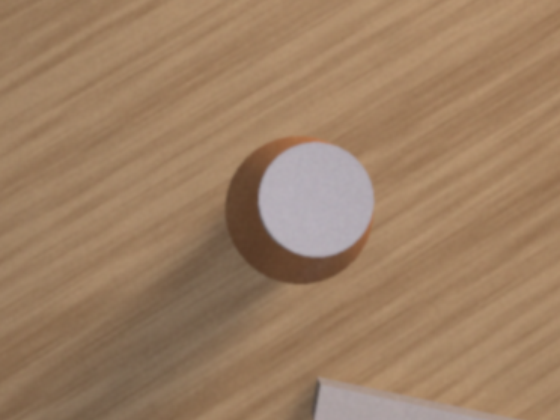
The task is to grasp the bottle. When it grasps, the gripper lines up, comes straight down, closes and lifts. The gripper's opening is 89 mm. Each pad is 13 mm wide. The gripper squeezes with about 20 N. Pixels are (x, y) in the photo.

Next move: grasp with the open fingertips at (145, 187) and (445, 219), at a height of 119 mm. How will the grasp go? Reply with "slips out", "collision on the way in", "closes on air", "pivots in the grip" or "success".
success
